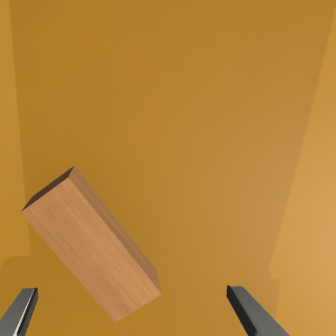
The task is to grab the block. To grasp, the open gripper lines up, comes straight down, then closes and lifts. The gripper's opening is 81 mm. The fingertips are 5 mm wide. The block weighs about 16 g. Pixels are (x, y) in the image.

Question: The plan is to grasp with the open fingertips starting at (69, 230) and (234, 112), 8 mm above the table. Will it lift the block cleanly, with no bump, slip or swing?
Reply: No
